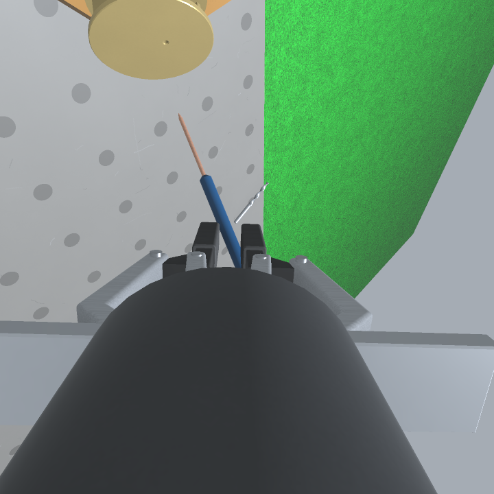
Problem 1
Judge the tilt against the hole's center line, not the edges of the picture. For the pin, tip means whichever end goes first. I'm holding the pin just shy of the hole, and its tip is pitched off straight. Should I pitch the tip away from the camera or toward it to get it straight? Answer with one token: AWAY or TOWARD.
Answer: TOWARD

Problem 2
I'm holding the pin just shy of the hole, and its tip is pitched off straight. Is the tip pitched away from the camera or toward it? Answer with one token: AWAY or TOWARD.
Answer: AWAY

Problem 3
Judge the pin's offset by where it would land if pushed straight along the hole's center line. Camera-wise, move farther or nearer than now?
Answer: Farther

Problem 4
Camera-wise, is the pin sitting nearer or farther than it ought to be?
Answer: nearer

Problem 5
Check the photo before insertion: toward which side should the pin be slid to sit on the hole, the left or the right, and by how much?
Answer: The left, 1 mm

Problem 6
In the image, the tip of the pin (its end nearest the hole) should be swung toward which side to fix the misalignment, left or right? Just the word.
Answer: right
